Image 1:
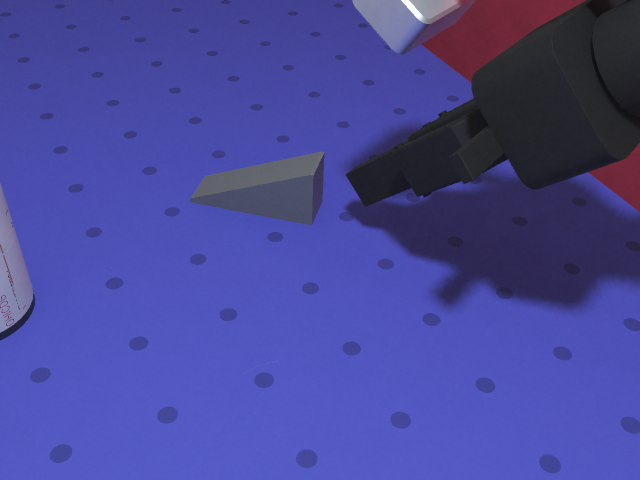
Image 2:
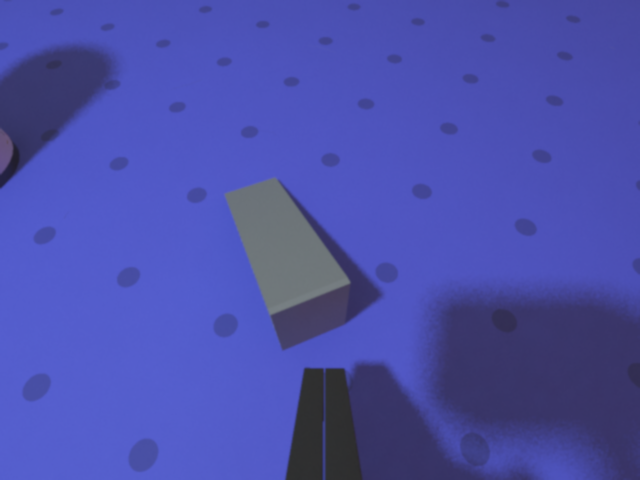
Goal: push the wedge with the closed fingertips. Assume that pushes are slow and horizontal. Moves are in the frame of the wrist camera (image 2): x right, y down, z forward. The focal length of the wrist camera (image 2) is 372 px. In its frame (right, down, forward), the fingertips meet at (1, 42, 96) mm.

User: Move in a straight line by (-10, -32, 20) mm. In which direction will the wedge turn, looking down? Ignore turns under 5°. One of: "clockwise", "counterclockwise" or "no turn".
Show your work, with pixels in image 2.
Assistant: The push goes from (324, 404) to (291, 274).
In image 2, it goes mostly up.
The center of mass is at (285, 261). Projected to the push's height, it's at (280, 234).
The push's line passes through the center of mass.
Pushing up, through the center of mass, slides it with almost no turn.
Answer: no turn
